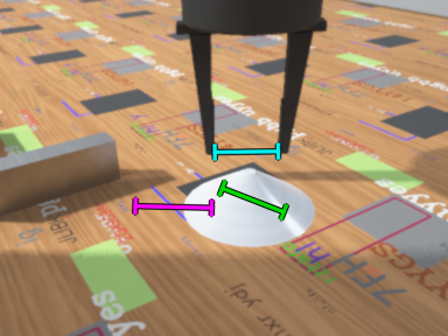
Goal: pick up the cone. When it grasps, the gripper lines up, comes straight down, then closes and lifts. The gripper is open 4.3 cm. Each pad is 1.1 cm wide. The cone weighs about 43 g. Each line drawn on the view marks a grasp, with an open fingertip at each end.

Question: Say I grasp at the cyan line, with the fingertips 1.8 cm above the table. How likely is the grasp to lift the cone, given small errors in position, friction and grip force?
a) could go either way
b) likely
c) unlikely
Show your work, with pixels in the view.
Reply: Open fingertips: [214, 152] and [278, 151]
Way in: clear.
Between the pads: nothing. They close 1.4 cm short of it.
Answer: c
